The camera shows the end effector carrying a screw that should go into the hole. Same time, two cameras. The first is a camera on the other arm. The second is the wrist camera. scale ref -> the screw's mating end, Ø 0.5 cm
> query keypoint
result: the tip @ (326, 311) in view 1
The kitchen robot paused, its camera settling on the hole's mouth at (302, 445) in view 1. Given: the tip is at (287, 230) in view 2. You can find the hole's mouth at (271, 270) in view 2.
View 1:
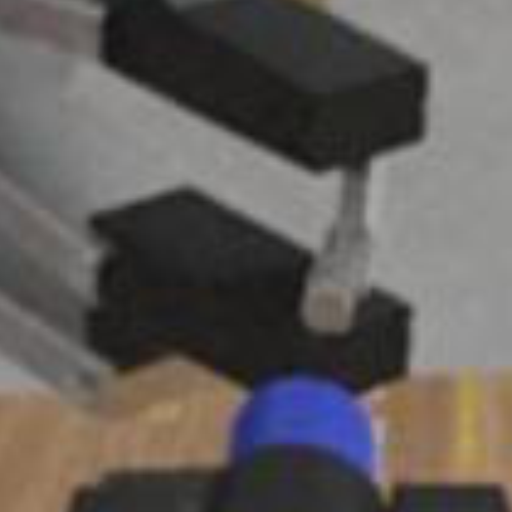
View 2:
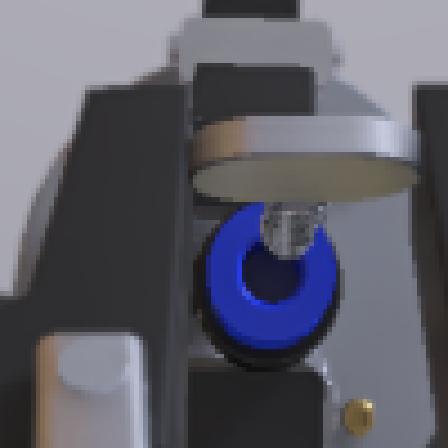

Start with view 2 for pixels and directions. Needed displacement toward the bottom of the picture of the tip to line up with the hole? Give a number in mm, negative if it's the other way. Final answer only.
1
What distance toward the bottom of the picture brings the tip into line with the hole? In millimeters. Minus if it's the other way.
1
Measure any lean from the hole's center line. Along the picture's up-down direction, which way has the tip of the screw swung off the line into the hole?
Downward
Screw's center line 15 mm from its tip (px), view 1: (350, 236)
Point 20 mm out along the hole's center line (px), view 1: (313, 326)
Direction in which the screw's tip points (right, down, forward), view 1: [-0.20, 0.29, -0.93]
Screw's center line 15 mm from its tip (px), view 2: (299, 182)
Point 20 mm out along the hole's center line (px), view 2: (278, 246)
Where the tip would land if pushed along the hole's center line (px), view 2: (279, 257)
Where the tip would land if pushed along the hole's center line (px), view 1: (315, 438)
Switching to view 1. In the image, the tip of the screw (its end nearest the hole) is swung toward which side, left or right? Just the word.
left
